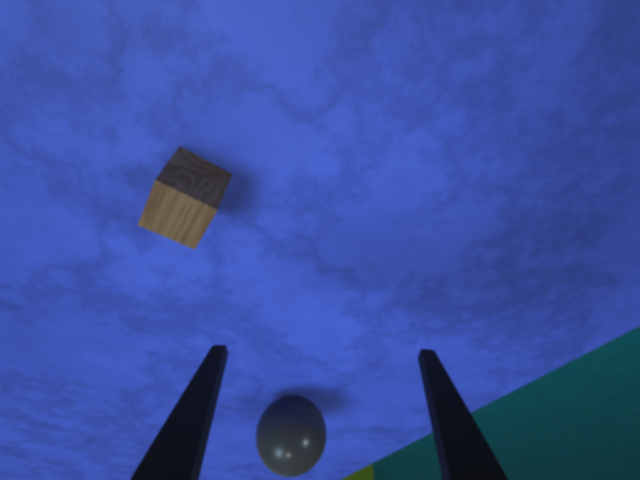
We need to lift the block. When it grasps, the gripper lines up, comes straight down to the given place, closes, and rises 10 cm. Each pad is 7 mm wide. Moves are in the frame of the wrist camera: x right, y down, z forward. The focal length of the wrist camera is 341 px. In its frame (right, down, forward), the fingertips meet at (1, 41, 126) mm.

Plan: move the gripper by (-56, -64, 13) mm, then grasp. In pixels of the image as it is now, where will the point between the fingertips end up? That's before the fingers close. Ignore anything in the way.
(186, 184)

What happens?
It's held firmly, and lifts cleanly.

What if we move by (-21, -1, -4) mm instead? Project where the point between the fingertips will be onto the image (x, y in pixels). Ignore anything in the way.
(264, 350)

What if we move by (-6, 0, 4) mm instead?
(307, 347)
